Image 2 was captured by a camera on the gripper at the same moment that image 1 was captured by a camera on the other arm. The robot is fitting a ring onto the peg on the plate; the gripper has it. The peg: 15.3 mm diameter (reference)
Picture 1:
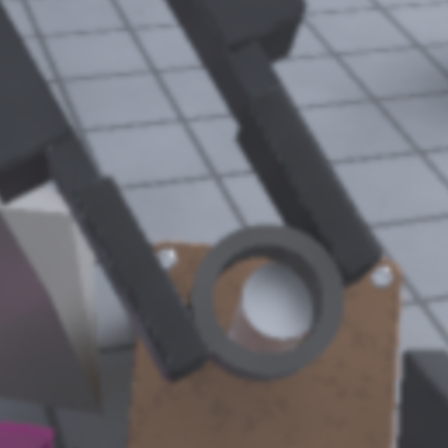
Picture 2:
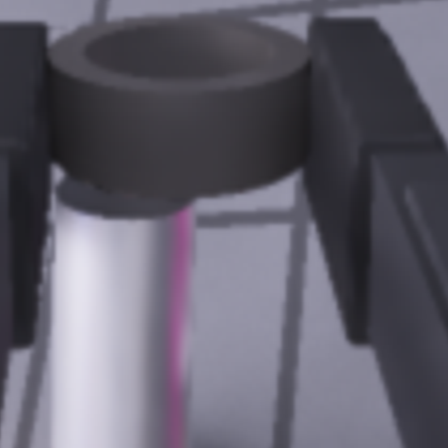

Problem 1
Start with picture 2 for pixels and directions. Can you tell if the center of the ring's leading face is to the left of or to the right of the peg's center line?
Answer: right
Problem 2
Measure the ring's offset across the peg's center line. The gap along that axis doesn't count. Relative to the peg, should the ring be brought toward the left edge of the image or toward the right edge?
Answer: It should be brought toward the left edge.
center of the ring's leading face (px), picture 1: [260, 309]
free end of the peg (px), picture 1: [281, 299]
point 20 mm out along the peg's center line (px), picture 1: [294, 275]
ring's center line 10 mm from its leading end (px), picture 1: [267, 299]
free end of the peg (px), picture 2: [126, 191]
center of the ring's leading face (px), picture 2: [179, 151]
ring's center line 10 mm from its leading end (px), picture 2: [178, 60]
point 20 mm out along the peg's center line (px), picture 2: [129, 10]
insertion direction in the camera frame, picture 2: [-0.01, 0.95, 0.31]
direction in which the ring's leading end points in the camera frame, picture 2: [0.01, 0.96, 0.29]
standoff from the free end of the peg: 4 mm
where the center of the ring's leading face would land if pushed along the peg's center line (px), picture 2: [177, 190]
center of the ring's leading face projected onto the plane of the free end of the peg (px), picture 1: [258, 314]
